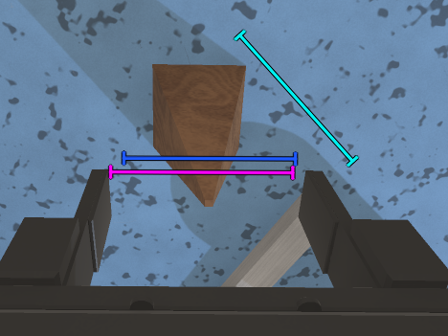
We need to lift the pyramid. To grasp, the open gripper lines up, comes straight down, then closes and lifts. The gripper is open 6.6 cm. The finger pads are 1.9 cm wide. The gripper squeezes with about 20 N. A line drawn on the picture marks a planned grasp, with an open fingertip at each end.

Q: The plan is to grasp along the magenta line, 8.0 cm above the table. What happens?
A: It's held firmly, and lifts cleanly.
